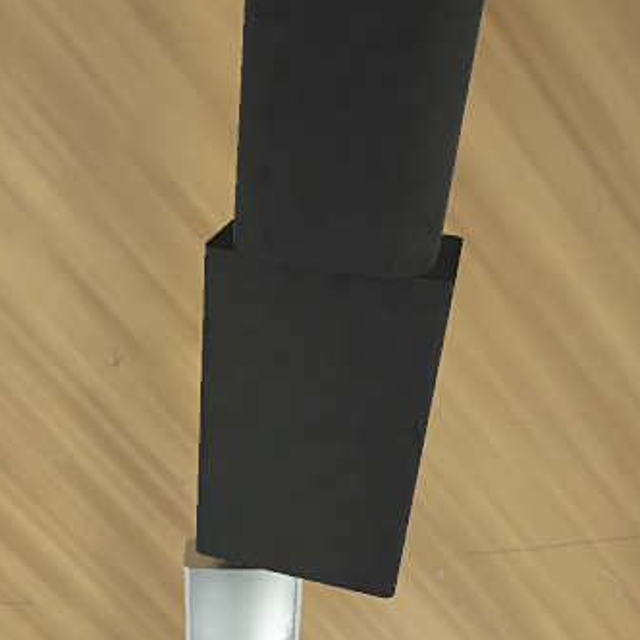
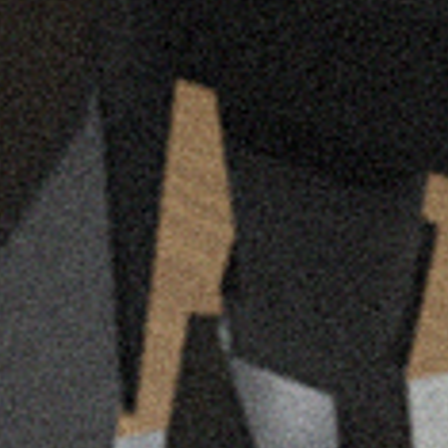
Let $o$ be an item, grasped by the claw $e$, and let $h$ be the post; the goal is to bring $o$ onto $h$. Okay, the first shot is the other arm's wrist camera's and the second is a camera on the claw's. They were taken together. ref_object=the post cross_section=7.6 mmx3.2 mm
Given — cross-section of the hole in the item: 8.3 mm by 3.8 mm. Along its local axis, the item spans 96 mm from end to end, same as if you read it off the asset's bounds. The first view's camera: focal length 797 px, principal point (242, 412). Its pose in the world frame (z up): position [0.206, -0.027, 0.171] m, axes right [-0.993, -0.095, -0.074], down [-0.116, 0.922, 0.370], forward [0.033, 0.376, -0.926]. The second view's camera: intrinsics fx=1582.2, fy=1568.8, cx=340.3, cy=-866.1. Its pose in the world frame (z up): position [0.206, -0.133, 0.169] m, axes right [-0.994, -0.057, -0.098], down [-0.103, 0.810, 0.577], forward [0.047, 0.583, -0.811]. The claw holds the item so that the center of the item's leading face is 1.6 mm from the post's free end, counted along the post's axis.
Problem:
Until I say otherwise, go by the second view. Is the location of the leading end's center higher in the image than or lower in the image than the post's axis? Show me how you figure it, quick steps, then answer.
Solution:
Leading end at (328, 324), post at (275, 317)
Gap along the axis ≈ 1.6 mm
Pushed straight on, it lands at (328, 330)
Its miss has a component of 13.5 px toward the bottom of the picture
Scale that way ≈ 17.22 px/mm
Offset = 13.5 / 17.22 = 0.8 mm
Answer: lower
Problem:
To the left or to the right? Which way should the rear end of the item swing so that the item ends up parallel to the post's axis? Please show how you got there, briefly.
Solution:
Leading end at (328, 324)
50 mm back along its center line: (334, 106)
If it were straight, that would be at (293, 57)
The difference has a component of 41.4 px to the right
At about 20.52 px/mm, that's 41.4 / 20.52 = 2.0 mm
Its rear end leans asin(2.0 / 50) = 2° that way, so its leading end points to the left
Answer: left
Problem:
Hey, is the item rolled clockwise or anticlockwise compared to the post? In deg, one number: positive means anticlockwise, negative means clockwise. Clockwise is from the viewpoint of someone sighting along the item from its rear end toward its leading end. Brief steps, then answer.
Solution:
Across its leading end, its midline runs from (246, 292) to (411, 357)
Matched to the post, that would run from (241, 320) to (415, 327)
So it's rolled about 16° clockwise
Answer: -16
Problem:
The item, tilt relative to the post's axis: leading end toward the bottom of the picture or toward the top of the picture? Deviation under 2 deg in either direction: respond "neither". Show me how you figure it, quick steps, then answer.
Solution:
Leading end at (328, 324)
50 mm back along its center line: (334, 106)
If it were straight, that would be at (293, 57)
The difference has a component of 49.0 px toward the bottom of the picture
At about 22.59 px/mm, that's 49.0 / 22.59 = 2.2 mm
Its rear end leans asin(2.2 / 50) = 3° that way, so its leading end points toward the top of the picture
Answer: up
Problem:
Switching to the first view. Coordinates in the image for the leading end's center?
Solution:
(304, 540)
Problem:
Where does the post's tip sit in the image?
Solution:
(243, 554)
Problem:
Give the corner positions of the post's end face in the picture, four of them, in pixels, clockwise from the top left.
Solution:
(186, 538), (301, 540), (304, 570), (182, 568)
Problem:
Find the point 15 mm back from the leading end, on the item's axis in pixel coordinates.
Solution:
(329, 320)
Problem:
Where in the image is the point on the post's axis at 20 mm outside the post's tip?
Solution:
(248, 250)
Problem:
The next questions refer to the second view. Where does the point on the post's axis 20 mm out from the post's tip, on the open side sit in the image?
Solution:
(257, 232)
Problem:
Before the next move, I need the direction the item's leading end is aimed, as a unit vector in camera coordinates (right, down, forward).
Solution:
[-0.01, 0.73, 0.68]
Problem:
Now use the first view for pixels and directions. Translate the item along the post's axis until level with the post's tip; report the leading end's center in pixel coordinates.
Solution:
(303, 561)
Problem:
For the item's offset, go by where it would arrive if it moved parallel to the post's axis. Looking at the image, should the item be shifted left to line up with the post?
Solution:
Yes
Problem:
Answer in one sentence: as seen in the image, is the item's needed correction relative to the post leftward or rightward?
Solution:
Its needed correction is leftward.
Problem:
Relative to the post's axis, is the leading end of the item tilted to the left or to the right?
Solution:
left
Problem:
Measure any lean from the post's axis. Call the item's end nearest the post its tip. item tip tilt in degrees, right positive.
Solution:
-2
